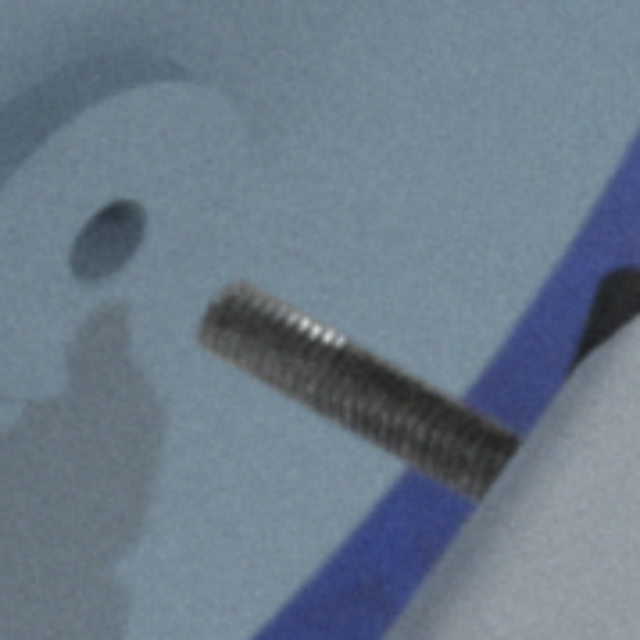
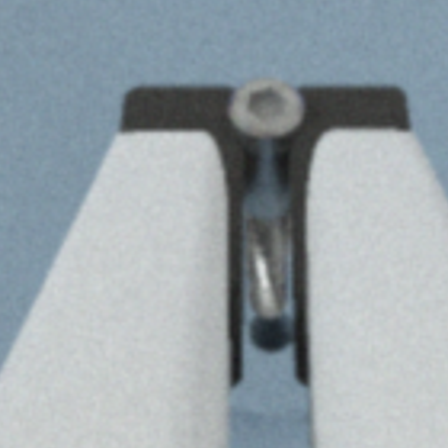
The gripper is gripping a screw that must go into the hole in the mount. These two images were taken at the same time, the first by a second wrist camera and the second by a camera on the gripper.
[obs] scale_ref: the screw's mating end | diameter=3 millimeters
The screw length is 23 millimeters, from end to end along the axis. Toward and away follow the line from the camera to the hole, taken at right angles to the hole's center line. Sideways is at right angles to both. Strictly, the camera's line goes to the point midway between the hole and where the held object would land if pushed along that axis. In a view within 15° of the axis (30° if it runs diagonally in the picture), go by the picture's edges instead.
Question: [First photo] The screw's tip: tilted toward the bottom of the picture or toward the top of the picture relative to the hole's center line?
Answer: down
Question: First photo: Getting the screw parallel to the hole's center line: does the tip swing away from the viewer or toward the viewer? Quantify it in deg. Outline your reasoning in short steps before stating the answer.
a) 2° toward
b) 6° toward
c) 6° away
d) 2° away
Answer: Tip at [222, 313]
10 mm back along its center line: [458, 445]
If it were straight, that would be at [436, 460]
The difference has a component of 12.0 px away from the viewer
At about 11.59 px/mm, that's 12.0 / 11.59 = 1.0 mm
Its tail end leans asin(1.0 / 10) = 6° that way, so its tip points toward the viewer
Answer: c
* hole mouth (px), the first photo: [113, 243]
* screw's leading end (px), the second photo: [268, 300]
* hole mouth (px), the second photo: [271, 329]
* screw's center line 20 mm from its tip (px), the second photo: [266, 135]
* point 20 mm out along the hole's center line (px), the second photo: [268, 209]
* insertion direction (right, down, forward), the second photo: [-0.09, 0.48, 0.88]
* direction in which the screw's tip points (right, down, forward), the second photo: [-0.09, 0.59, 0.80]
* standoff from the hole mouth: 5.4 mm
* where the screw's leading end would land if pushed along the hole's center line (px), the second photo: [268, 329]
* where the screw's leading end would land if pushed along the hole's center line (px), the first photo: [113, 238]
